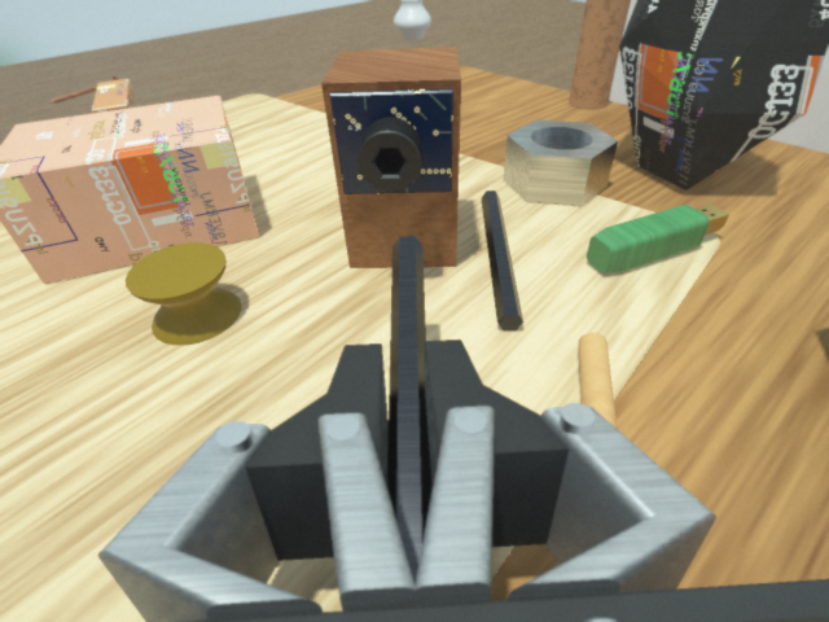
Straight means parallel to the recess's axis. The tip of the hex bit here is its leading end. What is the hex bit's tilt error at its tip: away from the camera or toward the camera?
The tip is off by 8.3° toward the camera.

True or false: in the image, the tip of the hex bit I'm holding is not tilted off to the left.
False

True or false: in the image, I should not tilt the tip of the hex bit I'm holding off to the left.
True

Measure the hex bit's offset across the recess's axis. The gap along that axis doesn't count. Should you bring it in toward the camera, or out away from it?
In toward the camera

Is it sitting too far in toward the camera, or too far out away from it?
Too far out away from it

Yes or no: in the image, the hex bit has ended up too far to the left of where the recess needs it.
No
